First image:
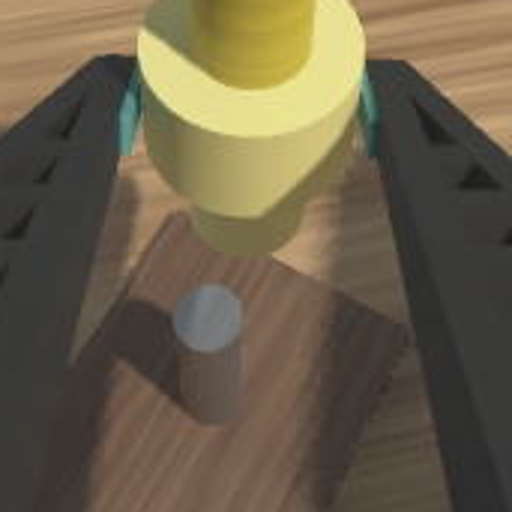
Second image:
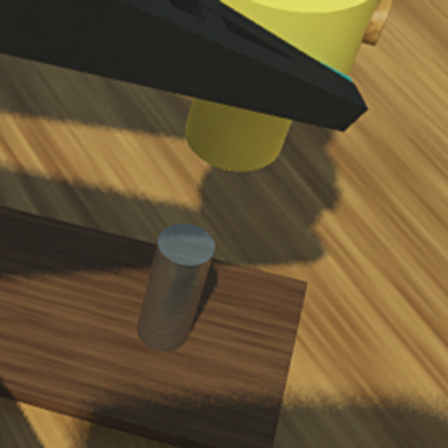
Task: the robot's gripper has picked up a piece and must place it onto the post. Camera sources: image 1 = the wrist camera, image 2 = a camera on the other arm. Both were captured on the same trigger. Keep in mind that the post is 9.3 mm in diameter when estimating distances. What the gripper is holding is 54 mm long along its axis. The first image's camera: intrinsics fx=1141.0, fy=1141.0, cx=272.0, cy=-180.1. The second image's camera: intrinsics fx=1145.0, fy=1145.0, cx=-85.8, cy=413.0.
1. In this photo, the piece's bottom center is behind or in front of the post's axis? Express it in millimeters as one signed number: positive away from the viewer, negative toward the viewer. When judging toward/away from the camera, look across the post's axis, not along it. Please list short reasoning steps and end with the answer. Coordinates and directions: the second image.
The second image: bottom at [232, 138], post at [186, 244]
The first image: bottom at [246, 206], post at [208, 317]
Let g be the gap along the axis, d the offset away from the second image's camera, and s the offset to the right in the second image
s ≈ 2.3 mm
In the second image it looks 15.8 mm out along the axis: 0.7 g + 0.71 d - 0.01 s = 15.8
In the first image it looks 5.3 mm across the axis (right is positive): -0.82 d + 0.57 s = 5.3
Solving: g = 27.5 mm, d = -4.9 mm
So: -4.9

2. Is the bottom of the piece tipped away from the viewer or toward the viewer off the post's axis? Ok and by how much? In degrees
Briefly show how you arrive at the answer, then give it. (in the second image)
Bottom at [232, 138]
20 mm back along its center line: [270, 20]
If it were straight, that would be at [267, 17]
The difference has a component of 1.5 px toward the viewer
At about 4.83 px/mm, that's 1.5 / 4.83 = 0.3 mm
Its back end leans asin(0.3 / 20) = 1° that way, so its bottom points away from the viewer
So: 1 degree away
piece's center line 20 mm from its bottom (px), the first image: [249, 101]
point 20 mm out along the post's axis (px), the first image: [203, 237]
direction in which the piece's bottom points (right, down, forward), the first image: [-0.03, 0.78, 0.63]
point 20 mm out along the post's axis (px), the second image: [211, 151]
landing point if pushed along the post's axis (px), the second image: [194, 268]
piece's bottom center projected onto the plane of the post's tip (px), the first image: [248, 319]

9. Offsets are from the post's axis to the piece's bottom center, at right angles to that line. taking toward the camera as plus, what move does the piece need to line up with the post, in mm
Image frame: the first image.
-0.6 mm

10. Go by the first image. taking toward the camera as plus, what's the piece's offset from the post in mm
+0.6 mm
